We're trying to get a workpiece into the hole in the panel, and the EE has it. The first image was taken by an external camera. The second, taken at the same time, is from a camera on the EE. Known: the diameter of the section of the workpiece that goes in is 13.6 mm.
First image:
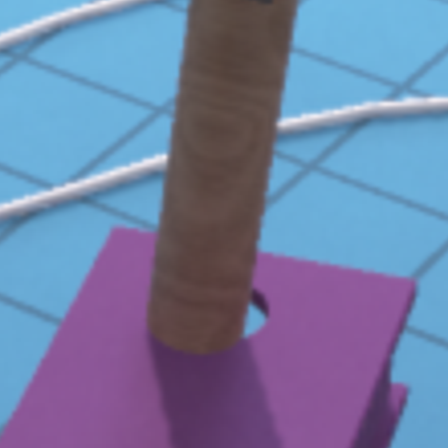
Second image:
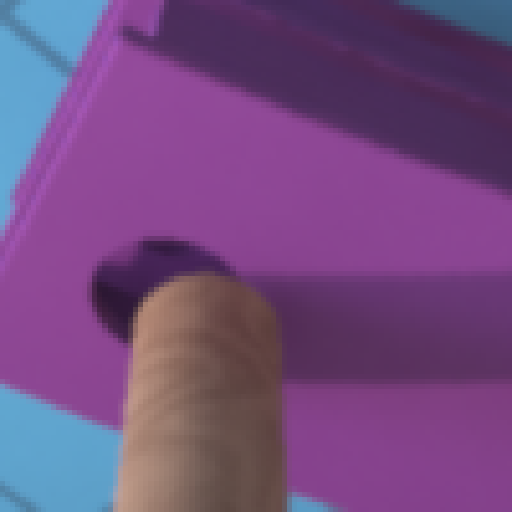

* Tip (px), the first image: (195, 321)
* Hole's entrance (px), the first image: (214, 308)
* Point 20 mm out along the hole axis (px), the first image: (219, 186)
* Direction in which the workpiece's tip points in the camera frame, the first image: [-0.07, 0.76, 0.65]
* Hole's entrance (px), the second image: (167, 299)
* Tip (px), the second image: (207, 332)
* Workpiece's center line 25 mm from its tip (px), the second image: (202, 484)
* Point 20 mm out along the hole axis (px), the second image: (147, 428)
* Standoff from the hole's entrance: 0.8 mm
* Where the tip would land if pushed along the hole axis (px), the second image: (208, 327)
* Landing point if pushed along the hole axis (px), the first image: (195, 326)

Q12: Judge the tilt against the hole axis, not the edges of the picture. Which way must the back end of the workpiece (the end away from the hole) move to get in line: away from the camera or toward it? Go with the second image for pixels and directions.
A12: Away from the camera

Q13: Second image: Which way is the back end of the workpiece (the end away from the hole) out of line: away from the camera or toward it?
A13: Toward it

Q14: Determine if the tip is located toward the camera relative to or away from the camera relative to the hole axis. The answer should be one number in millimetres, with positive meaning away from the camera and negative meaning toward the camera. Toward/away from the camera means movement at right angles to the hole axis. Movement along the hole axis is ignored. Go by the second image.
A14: 2.8

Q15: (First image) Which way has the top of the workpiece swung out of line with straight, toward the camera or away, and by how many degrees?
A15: Toward the camera, 2°
